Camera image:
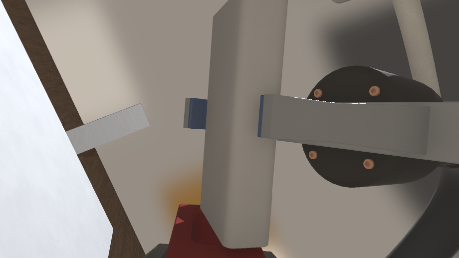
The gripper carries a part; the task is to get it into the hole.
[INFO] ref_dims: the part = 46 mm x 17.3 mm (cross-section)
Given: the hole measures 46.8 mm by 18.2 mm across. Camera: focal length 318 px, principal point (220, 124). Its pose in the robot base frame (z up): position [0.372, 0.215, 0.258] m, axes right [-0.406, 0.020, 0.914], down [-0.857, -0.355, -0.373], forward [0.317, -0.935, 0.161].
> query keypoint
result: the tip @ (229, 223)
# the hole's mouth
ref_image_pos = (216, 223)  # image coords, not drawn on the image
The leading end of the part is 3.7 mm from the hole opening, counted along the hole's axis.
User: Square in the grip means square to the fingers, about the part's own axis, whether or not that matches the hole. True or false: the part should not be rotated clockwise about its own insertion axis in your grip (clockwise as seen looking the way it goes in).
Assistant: True
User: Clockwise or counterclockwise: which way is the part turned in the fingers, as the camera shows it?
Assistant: clockwise
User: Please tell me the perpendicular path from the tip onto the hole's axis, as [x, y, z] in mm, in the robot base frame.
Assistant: [5.9, -10.0, -2.9]
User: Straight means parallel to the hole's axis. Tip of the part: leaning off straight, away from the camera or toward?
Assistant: Away
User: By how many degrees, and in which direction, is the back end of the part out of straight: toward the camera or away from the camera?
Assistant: 3°, toward the camera
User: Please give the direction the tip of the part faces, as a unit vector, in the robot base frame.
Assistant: [-0.81, -0.41, -0.43]
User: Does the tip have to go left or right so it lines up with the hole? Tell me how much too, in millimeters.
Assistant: 6 mm left
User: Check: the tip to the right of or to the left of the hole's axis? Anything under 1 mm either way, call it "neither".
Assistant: Right
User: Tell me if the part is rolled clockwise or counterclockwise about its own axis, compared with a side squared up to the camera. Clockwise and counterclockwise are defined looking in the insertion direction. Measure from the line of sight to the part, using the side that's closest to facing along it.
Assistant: Counterclockwise
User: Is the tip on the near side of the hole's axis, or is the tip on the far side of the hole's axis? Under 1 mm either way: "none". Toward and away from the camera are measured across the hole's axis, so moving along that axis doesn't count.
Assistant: Near side
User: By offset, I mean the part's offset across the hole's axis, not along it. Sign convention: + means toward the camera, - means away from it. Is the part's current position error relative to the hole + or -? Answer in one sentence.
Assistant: The error is +.
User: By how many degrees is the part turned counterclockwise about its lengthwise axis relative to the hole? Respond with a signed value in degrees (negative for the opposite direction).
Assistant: +12
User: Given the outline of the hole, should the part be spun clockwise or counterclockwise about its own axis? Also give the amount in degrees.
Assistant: 12° clockwise
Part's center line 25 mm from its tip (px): (234, 164)
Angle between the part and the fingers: 92°
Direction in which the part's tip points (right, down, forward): [-0.07, 1.00, 0.06]
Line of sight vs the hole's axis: 72°
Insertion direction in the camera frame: [-0.07, 1.00, 0.01]
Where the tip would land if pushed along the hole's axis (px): (229, 232)
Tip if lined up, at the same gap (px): (217, 215)
